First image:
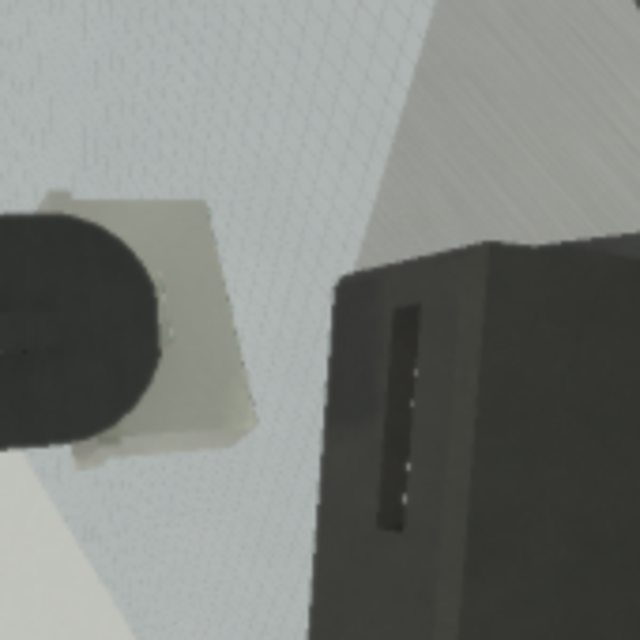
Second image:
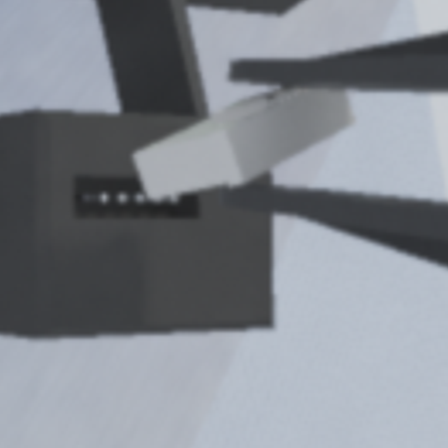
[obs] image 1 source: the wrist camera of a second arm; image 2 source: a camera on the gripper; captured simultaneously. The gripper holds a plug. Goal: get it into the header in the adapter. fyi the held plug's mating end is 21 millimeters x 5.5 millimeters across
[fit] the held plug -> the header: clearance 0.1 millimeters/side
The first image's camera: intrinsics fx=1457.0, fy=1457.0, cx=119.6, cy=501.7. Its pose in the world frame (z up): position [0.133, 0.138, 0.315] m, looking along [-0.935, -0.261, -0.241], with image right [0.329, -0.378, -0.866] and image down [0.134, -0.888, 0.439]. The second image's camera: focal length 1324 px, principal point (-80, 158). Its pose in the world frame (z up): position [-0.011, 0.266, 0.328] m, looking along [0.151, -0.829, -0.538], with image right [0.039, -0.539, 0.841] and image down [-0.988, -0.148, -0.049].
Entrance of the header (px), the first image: (398, 418)
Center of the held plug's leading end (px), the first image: (220, 323)
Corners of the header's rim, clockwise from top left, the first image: (393, 307), (421, 303), (403, 532), (376, 528)
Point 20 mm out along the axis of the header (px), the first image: (197, 401)
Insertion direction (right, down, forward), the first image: [0.96, 0.06, 0.27]
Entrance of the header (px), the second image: (137, 197)
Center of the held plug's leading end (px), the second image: (194, 150)
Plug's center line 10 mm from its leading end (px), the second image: (260, 134)
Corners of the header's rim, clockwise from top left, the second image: (72, 174), (198, 177), (199, 218), (73, 218)
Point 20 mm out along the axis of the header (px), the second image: (237, 193)
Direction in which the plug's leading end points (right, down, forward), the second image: [-0.58, 0.18, 0.79]
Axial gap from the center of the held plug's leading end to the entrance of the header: 0.0201 m
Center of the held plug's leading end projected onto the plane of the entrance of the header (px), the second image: (96, 158)
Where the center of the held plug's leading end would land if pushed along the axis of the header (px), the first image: (429, 344)
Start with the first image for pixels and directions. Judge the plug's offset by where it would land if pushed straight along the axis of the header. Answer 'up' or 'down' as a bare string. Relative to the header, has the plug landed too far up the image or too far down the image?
up
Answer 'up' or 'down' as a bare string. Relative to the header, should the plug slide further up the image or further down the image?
down
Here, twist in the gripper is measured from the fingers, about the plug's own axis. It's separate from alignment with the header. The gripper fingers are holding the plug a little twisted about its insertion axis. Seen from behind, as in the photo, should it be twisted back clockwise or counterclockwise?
Clockwise
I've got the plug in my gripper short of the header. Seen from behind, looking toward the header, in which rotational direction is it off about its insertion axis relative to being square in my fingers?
Counter-clockwise
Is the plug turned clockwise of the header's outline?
No.
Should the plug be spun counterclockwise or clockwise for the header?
Clockwise
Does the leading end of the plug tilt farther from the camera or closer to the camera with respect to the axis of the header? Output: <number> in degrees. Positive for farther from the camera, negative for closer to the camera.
8
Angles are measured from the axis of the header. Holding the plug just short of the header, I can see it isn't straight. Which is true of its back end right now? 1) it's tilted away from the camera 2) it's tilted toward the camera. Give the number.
2
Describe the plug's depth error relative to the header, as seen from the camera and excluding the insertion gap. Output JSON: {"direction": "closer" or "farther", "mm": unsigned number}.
{"direction": "closer", "mm": 4.6}
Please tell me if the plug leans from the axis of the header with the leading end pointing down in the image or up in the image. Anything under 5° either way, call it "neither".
Up
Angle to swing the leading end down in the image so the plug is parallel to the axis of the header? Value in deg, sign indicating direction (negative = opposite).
8
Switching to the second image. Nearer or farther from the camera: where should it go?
farther
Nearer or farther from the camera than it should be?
nearer
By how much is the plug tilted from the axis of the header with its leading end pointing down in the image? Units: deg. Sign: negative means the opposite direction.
7
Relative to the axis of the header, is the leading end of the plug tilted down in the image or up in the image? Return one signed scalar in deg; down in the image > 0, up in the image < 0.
7
